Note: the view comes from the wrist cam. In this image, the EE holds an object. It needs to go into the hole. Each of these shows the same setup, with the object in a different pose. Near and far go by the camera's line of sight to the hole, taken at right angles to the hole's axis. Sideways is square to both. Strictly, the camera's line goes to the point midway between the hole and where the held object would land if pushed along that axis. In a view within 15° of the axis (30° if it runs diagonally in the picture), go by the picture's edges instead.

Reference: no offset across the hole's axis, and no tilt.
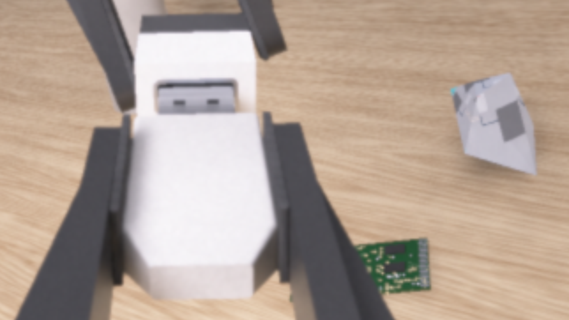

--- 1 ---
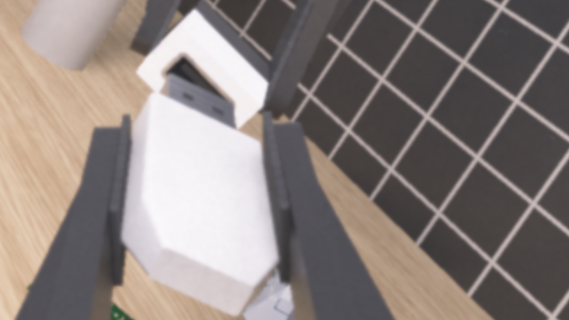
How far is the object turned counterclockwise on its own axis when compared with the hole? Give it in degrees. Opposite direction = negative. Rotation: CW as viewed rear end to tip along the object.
16

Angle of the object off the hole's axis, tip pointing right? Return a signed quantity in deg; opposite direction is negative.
-11

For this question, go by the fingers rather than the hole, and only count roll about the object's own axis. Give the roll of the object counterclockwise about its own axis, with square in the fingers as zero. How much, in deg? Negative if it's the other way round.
-29
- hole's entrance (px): (198, 89)

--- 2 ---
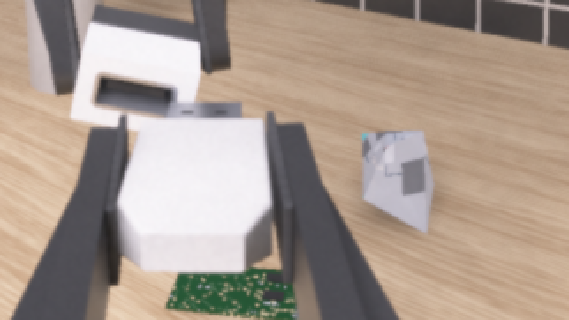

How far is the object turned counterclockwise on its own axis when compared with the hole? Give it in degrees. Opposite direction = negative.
13

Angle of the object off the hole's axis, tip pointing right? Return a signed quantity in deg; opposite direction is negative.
3

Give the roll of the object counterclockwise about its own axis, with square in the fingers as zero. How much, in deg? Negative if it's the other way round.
0
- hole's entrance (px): (134, 96)

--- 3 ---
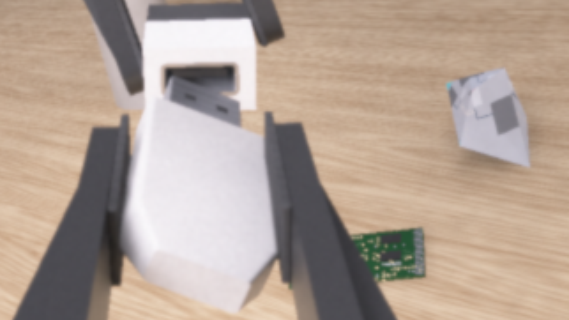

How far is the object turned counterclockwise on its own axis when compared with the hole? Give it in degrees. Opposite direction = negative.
-23

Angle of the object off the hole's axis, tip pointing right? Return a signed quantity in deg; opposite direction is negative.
2

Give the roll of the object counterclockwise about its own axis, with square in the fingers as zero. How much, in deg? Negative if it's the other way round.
-23
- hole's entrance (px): (199, 79)

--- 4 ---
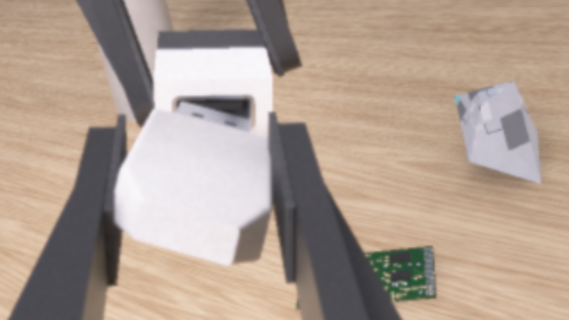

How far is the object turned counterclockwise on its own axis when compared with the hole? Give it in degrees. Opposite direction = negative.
-14

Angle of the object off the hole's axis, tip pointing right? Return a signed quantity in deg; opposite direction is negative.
5

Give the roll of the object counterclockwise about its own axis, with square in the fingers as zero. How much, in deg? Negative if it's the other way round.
-15
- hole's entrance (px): (213, 112)

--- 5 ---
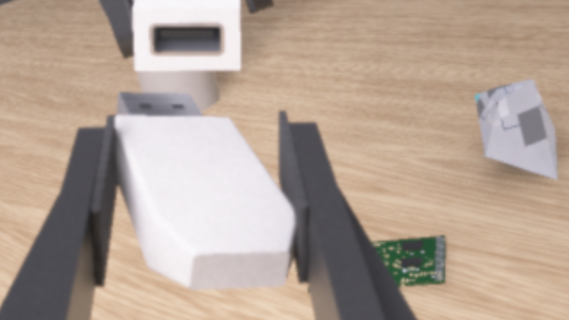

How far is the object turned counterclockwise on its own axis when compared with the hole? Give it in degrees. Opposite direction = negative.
-9

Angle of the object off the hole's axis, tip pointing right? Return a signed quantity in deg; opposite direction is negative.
-17

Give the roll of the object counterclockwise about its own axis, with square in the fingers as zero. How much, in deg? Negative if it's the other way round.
-9
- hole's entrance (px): (186, 39)

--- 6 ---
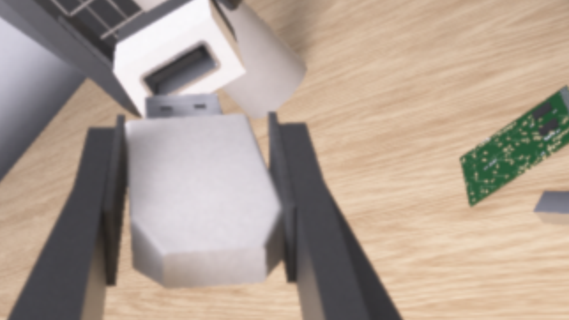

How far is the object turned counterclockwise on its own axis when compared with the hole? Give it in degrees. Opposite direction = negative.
-29

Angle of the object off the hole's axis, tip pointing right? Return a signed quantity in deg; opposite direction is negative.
-3

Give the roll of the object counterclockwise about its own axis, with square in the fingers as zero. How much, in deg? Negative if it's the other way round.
0
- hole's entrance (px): (180, 72)

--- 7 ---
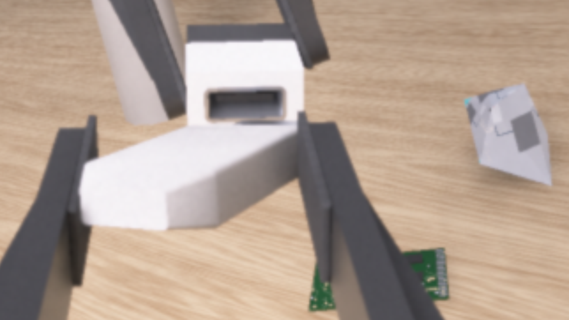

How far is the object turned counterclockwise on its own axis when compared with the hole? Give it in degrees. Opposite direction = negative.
7

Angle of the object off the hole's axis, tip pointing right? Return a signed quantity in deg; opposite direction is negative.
25

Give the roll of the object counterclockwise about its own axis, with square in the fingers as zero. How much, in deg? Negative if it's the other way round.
3
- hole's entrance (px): (245, 104)
